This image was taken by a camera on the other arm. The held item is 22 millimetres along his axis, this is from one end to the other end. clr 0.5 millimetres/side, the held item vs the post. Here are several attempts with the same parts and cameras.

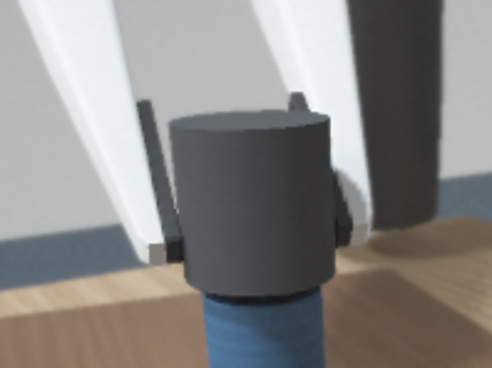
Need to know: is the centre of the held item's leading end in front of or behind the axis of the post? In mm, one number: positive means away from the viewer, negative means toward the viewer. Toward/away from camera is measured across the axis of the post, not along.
0.0

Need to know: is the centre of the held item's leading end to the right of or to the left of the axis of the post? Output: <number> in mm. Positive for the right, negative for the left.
0.0
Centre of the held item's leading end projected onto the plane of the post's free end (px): (262, 288)

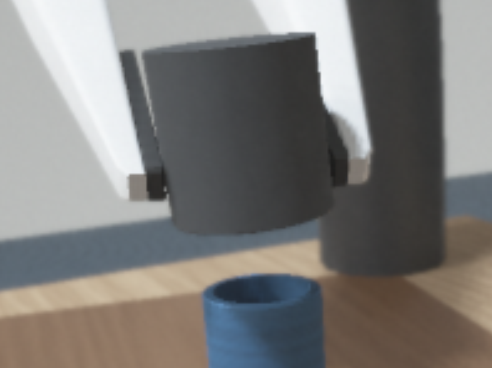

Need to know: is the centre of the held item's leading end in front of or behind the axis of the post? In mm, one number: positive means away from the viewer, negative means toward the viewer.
-5.5

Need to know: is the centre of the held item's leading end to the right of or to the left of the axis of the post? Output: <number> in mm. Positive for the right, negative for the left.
-0.4
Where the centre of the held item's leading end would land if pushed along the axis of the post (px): (260, 299)

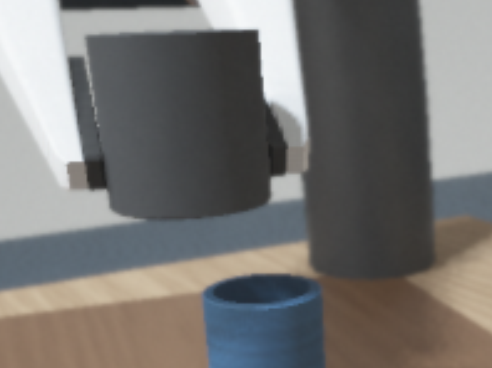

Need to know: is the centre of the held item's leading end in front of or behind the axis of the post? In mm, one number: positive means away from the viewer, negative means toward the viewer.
-1.7

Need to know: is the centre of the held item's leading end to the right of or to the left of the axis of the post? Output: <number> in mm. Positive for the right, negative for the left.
-9.0
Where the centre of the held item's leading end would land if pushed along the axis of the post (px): (201, 296)

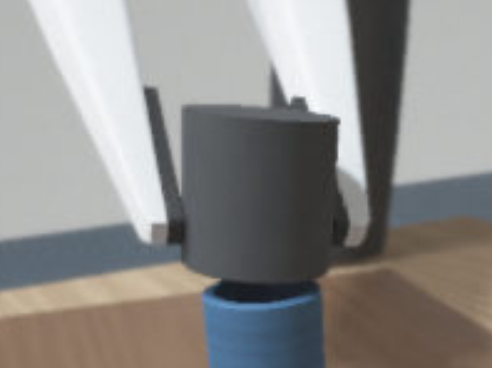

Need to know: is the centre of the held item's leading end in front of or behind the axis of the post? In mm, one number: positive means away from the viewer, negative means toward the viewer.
3.6

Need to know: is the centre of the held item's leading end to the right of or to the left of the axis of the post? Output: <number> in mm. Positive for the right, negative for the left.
-0.6
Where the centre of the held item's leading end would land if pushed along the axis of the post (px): (257, 282)

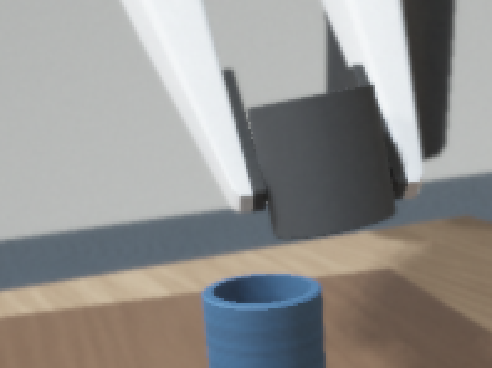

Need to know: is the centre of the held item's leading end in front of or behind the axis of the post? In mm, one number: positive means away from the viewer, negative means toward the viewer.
31.7

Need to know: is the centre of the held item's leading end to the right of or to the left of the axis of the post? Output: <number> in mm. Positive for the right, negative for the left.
12.6
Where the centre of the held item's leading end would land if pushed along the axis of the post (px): (336, 236)

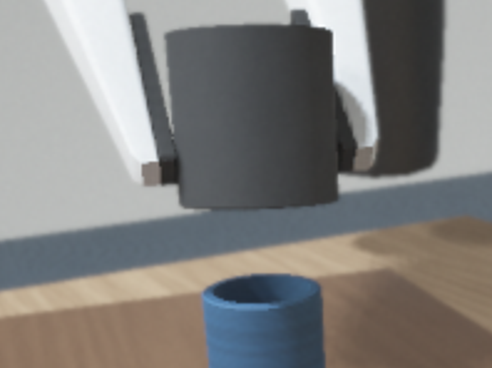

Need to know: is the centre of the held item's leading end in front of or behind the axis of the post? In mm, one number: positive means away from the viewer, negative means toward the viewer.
-2.8

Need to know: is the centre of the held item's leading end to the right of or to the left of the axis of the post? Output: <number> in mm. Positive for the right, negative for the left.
0.6
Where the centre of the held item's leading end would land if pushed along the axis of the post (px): (266, 293)

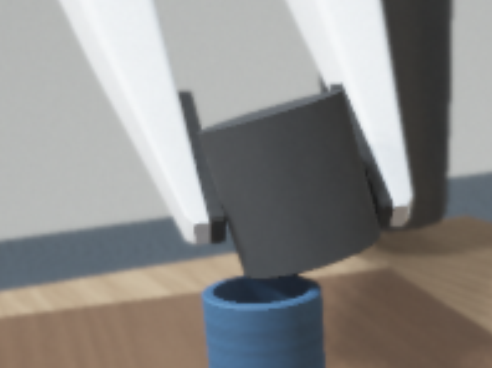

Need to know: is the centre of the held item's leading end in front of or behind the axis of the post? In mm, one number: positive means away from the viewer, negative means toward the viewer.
8.1

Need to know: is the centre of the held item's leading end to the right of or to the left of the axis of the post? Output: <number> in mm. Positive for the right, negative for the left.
8.1
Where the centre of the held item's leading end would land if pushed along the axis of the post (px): (313, 271)

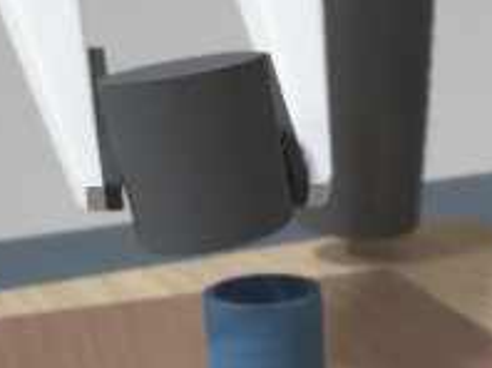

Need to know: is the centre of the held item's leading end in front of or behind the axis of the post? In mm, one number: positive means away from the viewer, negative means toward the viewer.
-0.9

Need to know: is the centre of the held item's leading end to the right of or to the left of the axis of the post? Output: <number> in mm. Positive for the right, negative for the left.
-5.8
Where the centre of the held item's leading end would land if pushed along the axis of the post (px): (223, 293)
